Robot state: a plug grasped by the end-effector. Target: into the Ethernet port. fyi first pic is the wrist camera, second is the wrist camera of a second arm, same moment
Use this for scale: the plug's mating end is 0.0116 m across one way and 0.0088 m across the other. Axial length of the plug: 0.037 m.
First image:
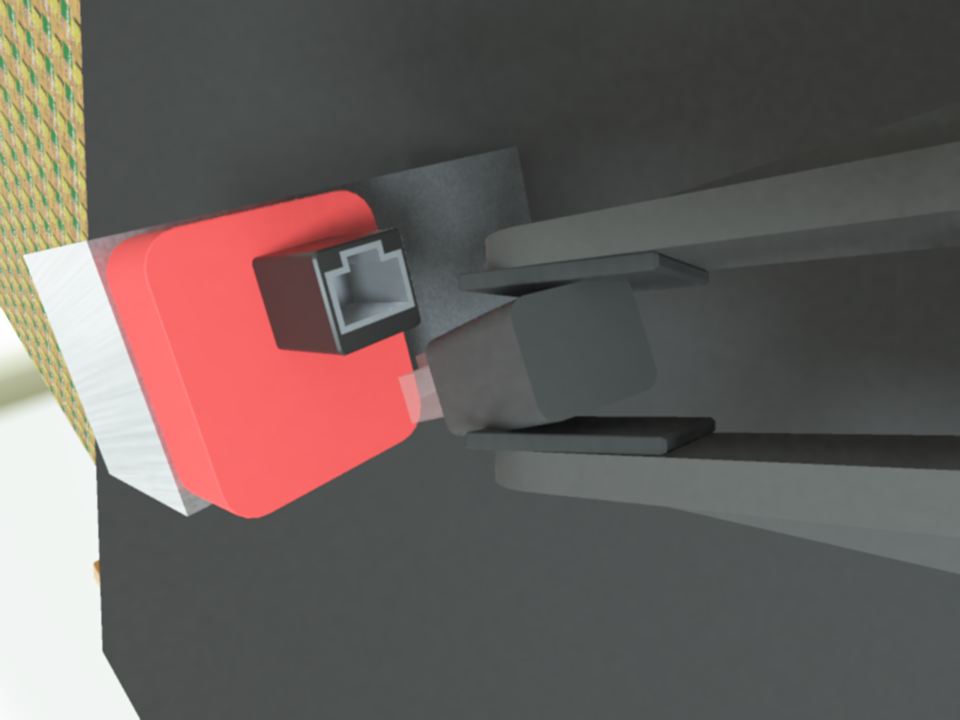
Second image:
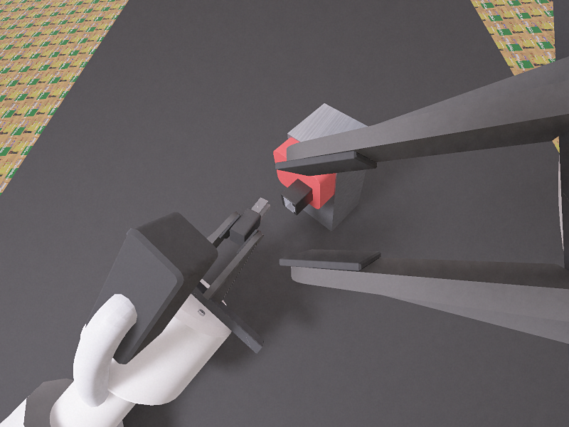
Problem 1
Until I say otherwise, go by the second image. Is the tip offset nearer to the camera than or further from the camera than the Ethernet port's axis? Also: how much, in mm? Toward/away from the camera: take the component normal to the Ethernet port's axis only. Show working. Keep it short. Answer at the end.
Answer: The second image: tip at (263, 203), Ethernet port at (288, 204)
The first image: tip at (441, 389), Ethernet port at (372, 290)
Let g be the gap along the axis, d the offset away from the second image's camera, and s the offset downward in the second image
s ≈ -13.2 mm
In the second image it looks 13.4 mm out along the axis: 0.94 g + 0.33 d + 0.01 s = 13.4
In the first image it looks 9.2 mm out along the axis: 0.58 g + 0.79 d + 0.2 s = 9.2
Solving: g = 12.3 mm, d = 6.0 mm
Final answer: 6.0 mm further
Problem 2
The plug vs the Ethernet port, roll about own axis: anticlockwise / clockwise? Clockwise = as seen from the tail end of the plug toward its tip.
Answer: clockwise
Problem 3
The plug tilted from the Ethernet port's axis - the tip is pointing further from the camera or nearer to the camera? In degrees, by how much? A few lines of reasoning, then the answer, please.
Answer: If it were straight, the plug would be seen about 74° from end-on
It's seen about 53° from end-on
Its tail end leans 74 - 53 = 21° nearer to the camera, so its tip points further from the camera
Final answer: 21° further
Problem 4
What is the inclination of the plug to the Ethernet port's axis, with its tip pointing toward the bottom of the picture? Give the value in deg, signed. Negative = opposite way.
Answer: -9
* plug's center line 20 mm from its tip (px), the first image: (504, 370)
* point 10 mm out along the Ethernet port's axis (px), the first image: (413, 289)
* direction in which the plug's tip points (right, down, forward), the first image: [-0.41, 0.15, 0.90]
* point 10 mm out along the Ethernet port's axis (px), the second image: (279, 213)
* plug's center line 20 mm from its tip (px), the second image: (250, 221)
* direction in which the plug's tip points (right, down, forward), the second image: [0.45, -0.65, 0.61]
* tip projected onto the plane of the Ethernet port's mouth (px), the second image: (275, 193)
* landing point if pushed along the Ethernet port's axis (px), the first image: (389, 382)
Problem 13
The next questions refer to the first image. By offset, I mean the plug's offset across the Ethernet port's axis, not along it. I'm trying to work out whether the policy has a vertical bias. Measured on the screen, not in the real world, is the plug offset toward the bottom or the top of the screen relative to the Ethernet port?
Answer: Bottom
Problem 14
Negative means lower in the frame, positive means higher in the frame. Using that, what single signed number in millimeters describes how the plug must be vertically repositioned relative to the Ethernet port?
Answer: +13.8 mm
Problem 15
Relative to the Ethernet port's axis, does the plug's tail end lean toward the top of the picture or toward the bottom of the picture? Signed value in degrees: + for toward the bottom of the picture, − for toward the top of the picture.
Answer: -11
